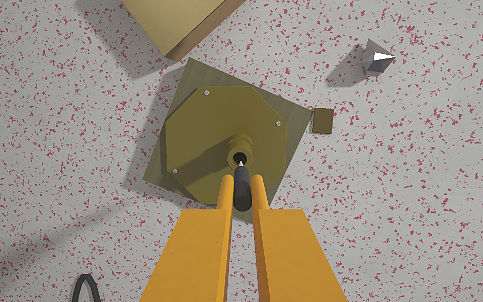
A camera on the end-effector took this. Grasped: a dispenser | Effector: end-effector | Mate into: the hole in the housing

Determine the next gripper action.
It's lined up and straight, so push it straight in.
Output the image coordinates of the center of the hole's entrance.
[239, 159]
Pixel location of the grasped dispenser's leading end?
[240, 161]
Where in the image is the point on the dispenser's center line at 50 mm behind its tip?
[241, 179]
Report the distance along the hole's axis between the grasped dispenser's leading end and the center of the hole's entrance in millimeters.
Can't tell exactly when looking along the axis: roughly 0 to 19 mm. A side view would settle it.
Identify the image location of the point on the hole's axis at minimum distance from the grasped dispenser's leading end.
[239, 161]
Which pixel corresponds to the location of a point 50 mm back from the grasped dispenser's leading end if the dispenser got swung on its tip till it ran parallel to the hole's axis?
[240, 180]
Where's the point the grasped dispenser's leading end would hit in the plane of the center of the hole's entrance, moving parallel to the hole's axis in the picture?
[240, 159]
